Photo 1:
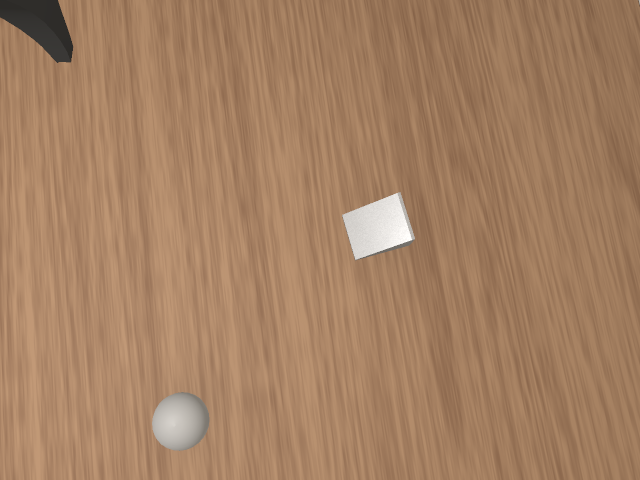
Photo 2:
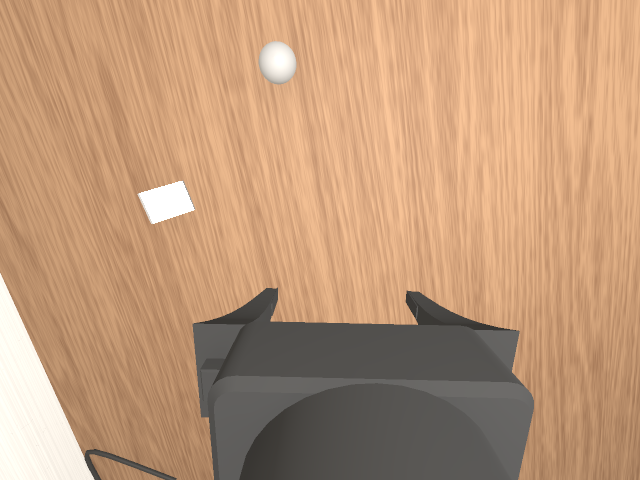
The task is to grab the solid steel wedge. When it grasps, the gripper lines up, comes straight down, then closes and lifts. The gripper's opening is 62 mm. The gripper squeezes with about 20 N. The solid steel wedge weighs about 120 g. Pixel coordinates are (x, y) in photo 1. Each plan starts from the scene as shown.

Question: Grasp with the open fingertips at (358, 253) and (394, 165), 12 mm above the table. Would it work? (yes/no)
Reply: no

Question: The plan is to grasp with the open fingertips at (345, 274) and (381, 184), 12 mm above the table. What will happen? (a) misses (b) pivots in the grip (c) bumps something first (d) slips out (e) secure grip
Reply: d
